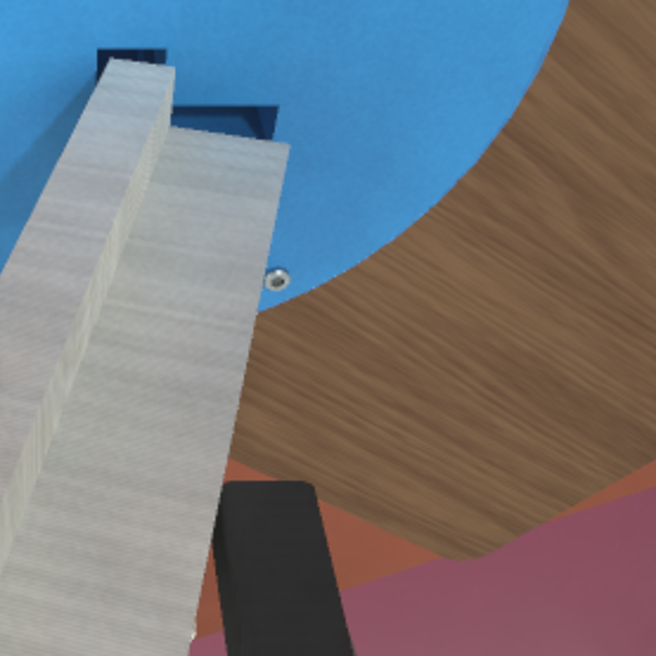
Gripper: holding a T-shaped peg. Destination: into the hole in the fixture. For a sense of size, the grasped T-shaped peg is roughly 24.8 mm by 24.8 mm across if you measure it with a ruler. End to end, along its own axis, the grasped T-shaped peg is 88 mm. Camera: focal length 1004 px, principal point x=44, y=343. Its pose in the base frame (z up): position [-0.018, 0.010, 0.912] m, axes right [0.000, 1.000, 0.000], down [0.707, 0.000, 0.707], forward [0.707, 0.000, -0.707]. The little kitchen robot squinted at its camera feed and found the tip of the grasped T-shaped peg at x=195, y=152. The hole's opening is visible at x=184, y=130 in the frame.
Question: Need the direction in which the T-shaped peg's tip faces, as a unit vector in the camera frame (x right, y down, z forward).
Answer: [0.28, -0.65, 0.71]
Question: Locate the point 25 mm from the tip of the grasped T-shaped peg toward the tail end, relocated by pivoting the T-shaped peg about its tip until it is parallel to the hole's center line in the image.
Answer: x=217, y=271
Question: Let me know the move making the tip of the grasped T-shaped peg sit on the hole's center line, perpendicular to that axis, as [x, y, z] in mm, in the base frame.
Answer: [-0.2, -1.0, 0.0]
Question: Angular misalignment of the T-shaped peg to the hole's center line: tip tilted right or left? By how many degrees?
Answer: 15° right
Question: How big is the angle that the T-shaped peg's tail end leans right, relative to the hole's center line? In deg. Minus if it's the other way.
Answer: -15
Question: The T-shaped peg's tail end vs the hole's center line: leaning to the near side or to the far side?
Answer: near side
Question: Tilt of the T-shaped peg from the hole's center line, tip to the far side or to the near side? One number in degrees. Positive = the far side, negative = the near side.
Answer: 6
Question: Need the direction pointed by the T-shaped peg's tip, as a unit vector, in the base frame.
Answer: [0.04, 0.28, -0.96]
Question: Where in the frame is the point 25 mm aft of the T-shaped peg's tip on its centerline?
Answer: x=159, y=260
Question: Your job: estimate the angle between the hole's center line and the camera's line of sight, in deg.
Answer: 34
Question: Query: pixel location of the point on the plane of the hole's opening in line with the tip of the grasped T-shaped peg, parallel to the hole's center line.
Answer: x=191, y=132
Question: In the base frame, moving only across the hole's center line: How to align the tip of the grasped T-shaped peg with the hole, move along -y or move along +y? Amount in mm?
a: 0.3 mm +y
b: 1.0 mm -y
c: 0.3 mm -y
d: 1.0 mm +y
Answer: b
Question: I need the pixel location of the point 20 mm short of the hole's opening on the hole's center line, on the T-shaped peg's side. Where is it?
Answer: x=199, y=218
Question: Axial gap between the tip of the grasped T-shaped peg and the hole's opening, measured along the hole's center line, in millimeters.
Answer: 5.0 mm
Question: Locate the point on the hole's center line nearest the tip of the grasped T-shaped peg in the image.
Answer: x=187, y=150
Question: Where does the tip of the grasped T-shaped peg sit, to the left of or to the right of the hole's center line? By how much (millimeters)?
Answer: 0.9 mm right
